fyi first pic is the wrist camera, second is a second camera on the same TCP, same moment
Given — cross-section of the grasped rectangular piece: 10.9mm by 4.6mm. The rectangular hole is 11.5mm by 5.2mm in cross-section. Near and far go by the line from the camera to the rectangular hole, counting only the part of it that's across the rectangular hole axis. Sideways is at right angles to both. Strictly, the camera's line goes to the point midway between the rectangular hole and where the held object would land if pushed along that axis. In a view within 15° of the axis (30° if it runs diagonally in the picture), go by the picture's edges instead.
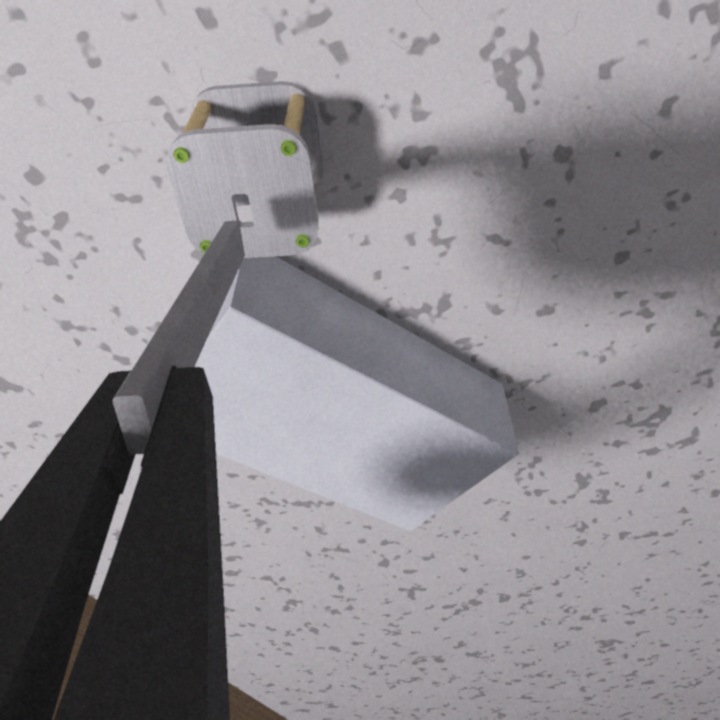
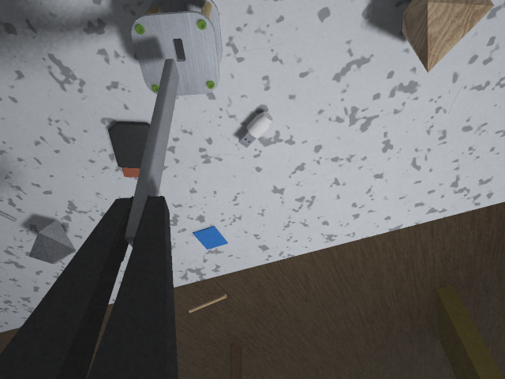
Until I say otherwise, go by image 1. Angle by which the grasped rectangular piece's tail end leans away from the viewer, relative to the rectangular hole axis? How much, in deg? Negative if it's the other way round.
-13

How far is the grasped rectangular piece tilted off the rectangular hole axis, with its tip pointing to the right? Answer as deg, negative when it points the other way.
4

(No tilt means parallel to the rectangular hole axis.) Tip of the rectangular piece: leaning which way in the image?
Right

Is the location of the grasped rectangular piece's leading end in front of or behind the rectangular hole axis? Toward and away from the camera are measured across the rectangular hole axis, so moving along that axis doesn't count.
in front

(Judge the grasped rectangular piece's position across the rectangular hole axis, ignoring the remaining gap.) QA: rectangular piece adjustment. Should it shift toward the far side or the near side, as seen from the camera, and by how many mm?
Far side, 2.1 mm

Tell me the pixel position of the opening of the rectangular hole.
(242, 211)

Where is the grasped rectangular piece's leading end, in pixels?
(234, 239)

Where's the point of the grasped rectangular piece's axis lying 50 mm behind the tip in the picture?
(194, 315)

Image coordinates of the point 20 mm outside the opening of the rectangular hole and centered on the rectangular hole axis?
(233, 246)

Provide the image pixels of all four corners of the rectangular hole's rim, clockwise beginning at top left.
(230, 194), (247, 193), (254, 226), (238, 227)

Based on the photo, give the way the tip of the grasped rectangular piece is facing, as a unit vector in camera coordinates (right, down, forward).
[-0.01, -0.48, 0.88]

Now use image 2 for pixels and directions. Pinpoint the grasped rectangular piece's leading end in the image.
(172, 69)

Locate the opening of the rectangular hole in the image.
(178, 50)

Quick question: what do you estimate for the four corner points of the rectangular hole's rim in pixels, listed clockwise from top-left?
(171, 38), (181, 38), (186, 61), (176, 61)

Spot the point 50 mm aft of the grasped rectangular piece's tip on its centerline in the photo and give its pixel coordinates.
(156, 149)

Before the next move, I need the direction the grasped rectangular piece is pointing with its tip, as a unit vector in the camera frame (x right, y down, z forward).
[0.00, -0.83, 0.55]

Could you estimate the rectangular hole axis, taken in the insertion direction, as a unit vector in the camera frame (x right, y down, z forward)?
[-0.01, -0.68, 0.74]

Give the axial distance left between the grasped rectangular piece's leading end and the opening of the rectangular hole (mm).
19.5 mm

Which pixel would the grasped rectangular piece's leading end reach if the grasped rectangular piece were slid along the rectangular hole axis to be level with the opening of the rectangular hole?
(178, 54)

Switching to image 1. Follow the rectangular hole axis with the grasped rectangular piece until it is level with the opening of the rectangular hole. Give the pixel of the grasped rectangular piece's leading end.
(243, 205)
